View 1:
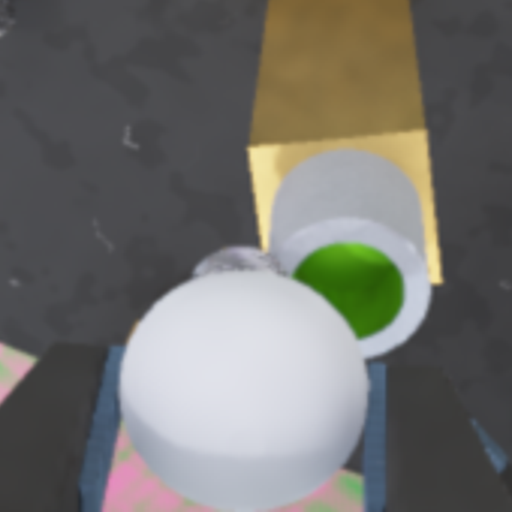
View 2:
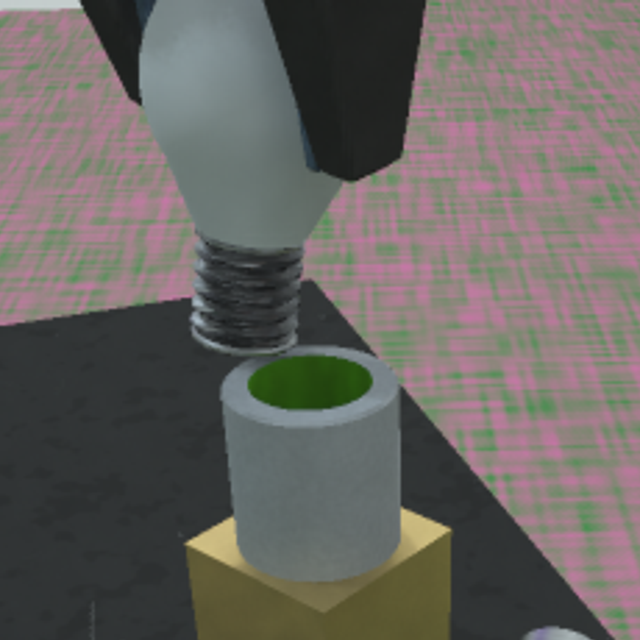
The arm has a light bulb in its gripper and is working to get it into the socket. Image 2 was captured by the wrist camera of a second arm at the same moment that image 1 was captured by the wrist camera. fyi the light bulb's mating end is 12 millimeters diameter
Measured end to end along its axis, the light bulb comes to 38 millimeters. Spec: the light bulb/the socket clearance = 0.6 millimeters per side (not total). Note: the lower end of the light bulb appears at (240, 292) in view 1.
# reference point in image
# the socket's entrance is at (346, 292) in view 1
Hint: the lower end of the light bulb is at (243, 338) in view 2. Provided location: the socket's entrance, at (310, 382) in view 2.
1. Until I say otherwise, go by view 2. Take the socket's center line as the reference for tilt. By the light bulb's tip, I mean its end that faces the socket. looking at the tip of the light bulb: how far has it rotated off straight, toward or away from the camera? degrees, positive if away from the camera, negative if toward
-2°
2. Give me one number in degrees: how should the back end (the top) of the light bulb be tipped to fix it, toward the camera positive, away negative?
+2°
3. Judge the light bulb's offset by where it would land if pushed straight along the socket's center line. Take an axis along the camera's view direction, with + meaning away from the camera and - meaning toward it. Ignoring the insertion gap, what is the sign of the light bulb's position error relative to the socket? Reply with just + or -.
+
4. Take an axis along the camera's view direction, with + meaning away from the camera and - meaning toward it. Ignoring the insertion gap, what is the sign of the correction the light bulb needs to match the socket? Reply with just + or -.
-
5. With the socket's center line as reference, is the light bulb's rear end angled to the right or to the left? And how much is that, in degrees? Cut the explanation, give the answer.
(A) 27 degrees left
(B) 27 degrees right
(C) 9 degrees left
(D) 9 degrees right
D
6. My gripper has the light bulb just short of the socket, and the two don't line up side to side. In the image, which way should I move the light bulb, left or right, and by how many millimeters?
Right, 7 mm
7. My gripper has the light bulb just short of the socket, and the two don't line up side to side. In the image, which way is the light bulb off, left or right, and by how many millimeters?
Left, 7 mm
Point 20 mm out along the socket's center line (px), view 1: (347, 387)
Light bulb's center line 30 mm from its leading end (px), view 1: (244, 406)
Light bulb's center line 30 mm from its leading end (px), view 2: (265, 42)
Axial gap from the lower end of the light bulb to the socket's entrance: 1 mm
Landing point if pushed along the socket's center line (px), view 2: (243, 346)
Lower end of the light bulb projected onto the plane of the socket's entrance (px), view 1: (241, 288)
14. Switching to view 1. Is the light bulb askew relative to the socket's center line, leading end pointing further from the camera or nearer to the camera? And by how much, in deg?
Further, 8 degrees
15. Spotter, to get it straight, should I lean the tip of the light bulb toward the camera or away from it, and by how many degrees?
Toward the camera, 8°
